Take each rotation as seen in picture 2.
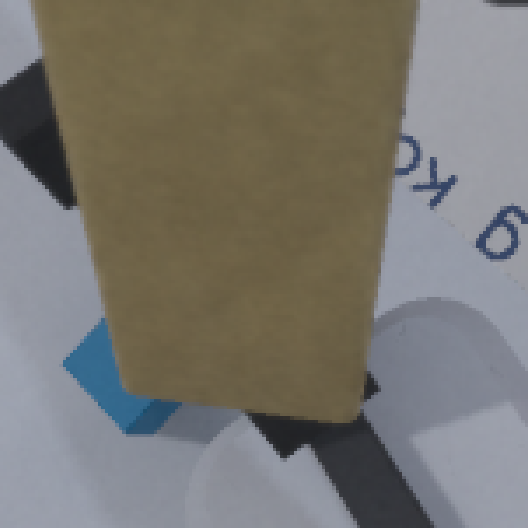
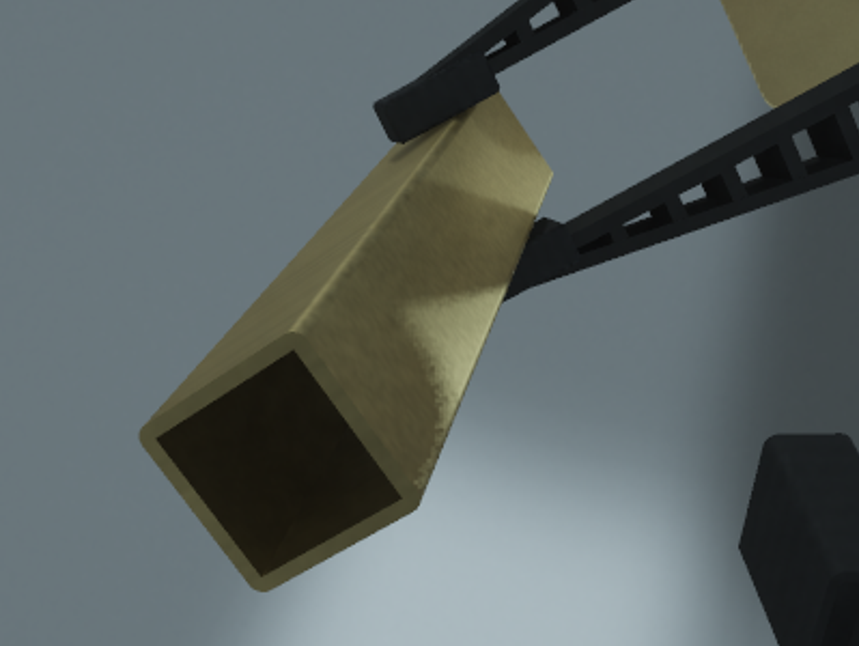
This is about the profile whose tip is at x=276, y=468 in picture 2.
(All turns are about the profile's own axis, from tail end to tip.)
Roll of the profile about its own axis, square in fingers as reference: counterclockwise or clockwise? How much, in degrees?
Counterclockwise, 8°
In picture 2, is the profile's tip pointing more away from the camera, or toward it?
Toward
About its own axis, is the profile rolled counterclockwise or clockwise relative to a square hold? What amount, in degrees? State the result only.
Counterclockwise, 8°
